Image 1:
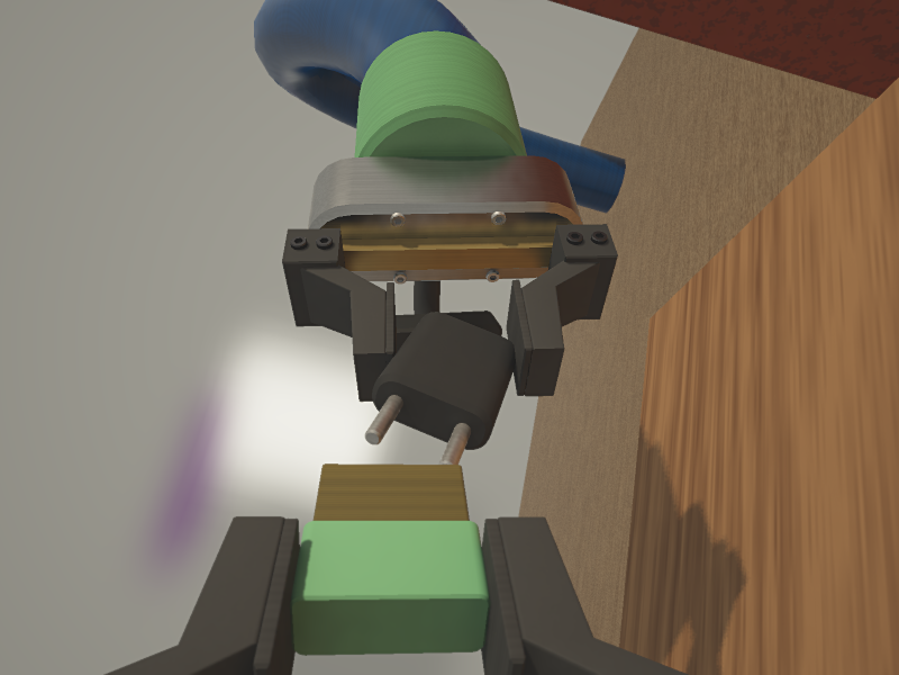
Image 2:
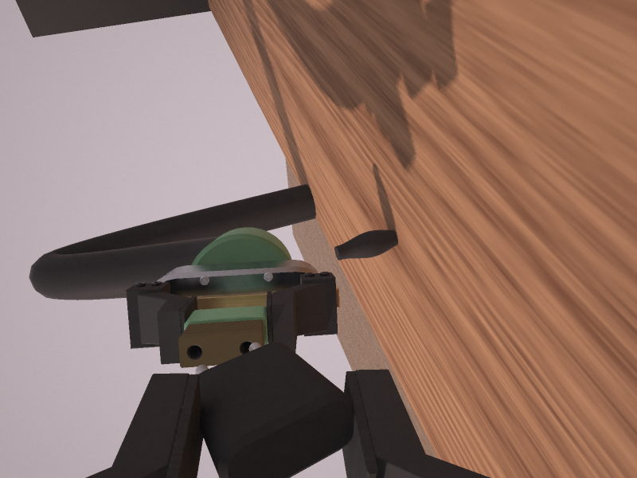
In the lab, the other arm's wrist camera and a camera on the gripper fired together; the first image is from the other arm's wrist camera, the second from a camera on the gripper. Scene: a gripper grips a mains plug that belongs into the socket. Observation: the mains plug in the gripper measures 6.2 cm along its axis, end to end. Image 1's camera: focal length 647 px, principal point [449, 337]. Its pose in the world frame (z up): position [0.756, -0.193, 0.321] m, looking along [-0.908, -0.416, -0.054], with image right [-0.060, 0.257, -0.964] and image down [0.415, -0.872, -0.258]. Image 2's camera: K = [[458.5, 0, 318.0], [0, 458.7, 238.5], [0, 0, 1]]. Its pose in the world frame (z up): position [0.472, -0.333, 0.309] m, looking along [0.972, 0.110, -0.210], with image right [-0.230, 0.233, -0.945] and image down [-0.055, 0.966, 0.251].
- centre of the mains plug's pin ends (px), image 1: [409, 454]
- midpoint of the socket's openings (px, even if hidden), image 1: [392, 484]
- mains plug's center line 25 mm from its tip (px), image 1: [437, 400]
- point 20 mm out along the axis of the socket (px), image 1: [392, 432]
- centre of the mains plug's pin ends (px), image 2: [228, 358]
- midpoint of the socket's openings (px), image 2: [221, 350]
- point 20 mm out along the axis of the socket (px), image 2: [214, 370]
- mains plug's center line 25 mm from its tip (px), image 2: [248, 385]
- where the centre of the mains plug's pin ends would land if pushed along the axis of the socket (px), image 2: [231, 347]
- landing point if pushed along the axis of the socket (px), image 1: [409, 487]
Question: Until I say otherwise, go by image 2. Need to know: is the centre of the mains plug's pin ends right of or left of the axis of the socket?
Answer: right
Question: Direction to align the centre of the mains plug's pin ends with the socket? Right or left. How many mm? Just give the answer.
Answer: left, 3.5 mm
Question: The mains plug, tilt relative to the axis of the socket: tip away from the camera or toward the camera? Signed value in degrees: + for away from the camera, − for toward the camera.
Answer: 6
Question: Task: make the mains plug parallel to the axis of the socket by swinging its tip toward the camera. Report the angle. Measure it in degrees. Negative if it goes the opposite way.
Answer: 6
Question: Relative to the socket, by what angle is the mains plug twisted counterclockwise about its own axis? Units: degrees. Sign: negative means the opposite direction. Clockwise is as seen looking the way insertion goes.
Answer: 13
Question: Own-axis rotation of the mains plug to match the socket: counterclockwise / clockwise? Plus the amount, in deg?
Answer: clockwise, 13 degrees
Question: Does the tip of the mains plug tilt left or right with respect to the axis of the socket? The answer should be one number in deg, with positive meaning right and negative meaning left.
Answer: -18
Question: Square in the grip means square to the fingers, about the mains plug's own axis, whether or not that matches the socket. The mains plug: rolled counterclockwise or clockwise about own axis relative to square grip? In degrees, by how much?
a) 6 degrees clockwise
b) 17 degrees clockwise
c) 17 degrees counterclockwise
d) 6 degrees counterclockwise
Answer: c
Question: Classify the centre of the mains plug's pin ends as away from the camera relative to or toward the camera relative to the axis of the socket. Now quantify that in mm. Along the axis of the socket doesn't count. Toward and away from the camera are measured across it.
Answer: toward, 2.0 mm
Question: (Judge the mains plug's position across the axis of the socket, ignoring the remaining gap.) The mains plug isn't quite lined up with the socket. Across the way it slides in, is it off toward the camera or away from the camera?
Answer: toward
